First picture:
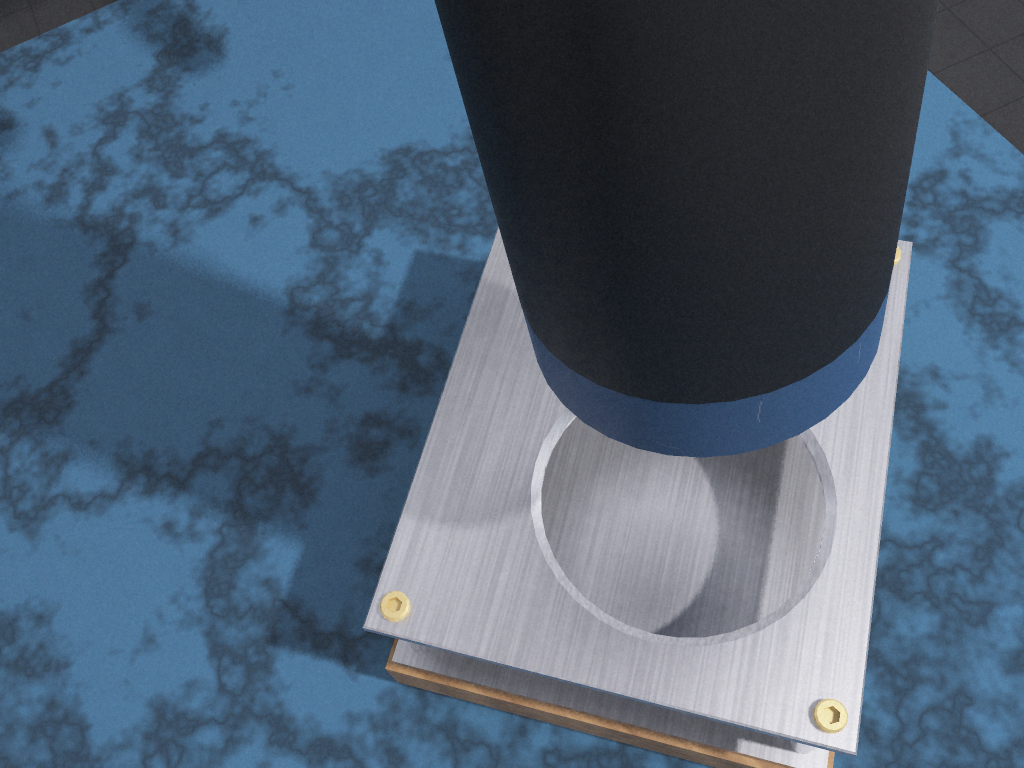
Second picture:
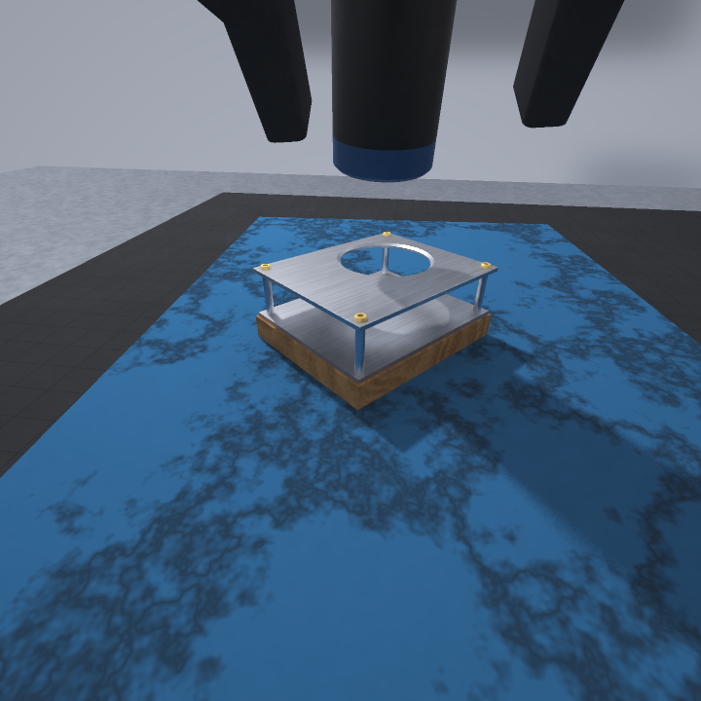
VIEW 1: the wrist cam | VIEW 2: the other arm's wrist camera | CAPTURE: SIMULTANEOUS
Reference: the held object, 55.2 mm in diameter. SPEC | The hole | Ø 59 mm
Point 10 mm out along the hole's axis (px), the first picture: (684, 475)
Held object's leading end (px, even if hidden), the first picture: (701, 318)
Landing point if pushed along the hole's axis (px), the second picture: (377, 261)
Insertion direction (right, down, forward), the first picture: [0.09, 0.47, 0.88]
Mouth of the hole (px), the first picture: (681, 494)
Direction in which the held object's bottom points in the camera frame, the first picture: [0.19, 0.58, 0.79]
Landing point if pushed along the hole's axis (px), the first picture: (681, 457)

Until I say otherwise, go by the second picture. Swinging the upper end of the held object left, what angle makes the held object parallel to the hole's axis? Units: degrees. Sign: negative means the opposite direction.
1
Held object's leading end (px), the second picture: (382, 165)

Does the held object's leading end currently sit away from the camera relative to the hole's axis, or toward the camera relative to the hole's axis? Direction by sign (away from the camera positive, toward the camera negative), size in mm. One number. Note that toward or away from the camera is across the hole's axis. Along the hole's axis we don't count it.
-7

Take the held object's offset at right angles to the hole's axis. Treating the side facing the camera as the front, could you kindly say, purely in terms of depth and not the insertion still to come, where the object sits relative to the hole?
In front of it
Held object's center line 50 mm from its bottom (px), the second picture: (389, 55)

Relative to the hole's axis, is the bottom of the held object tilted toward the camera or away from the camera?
Away

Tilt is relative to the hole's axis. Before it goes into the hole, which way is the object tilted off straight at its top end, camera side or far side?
Camera side

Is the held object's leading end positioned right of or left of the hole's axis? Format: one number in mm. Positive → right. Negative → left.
-5
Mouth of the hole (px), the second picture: (385, 258)

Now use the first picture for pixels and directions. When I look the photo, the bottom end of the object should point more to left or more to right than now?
left

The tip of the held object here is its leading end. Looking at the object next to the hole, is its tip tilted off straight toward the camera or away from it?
Its tip is tilted off toward the camera.

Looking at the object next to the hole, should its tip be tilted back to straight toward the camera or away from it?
Its tip should be tilted back away from the camera.
